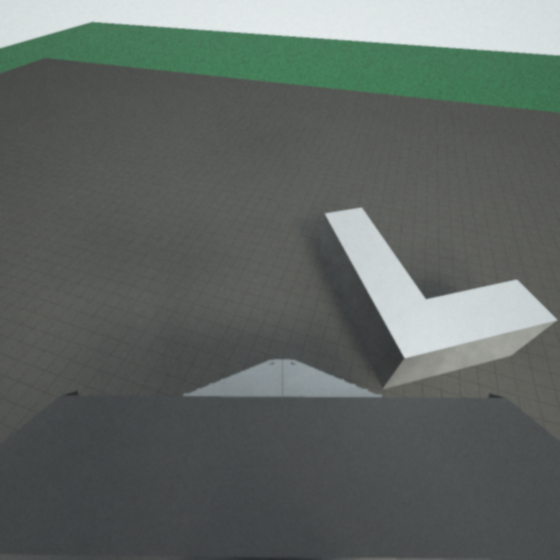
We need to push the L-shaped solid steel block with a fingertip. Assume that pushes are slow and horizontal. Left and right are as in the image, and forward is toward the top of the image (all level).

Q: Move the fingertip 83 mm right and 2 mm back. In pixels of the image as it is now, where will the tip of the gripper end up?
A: (479, 369)

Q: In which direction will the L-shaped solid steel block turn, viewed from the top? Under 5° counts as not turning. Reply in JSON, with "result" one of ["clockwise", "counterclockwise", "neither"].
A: {"result": "counterclockwise"}
